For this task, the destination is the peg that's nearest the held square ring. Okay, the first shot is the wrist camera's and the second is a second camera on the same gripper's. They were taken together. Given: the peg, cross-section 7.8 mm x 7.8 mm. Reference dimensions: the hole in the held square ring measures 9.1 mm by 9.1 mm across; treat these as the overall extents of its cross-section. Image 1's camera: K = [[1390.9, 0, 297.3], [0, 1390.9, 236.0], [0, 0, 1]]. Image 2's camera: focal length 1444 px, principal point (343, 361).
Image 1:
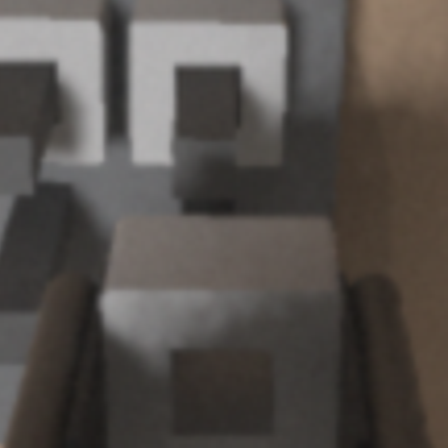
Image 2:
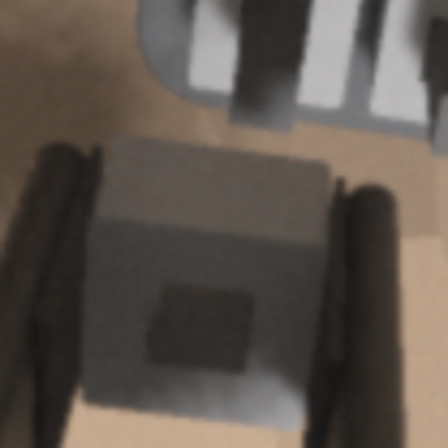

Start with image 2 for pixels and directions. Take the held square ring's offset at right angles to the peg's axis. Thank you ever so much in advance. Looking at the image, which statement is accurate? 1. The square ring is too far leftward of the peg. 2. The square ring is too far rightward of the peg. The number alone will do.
1

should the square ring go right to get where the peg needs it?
yes

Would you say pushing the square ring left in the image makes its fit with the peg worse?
Yes
